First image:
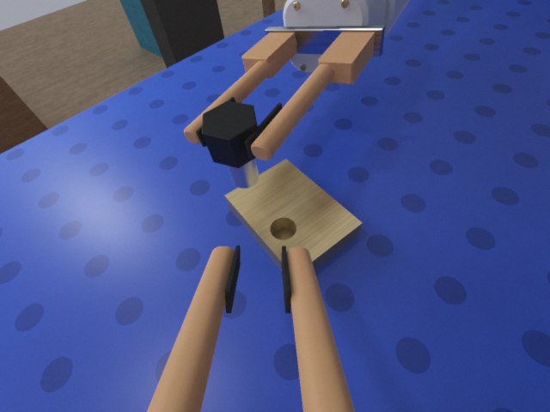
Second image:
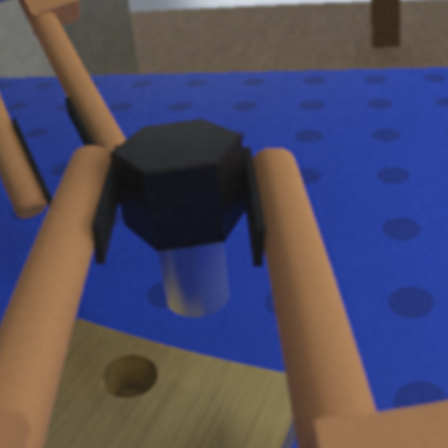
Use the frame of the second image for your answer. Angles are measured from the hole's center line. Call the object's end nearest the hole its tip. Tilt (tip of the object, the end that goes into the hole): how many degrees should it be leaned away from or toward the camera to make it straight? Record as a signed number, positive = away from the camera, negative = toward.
3°
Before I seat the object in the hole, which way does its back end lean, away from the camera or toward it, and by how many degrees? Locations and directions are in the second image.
Away from the camera, by 3 degrees.
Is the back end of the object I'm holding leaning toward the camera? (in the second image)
No.
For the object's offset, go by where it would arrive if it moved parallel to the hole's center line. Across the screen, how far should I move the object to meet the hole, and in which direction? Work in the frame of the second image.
24.2 mm to the left
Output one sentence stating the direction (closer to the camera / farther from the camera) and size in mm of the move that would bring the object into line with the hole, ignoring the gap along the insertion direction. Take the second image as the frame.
Move it 8.5 mm farther from the camera.
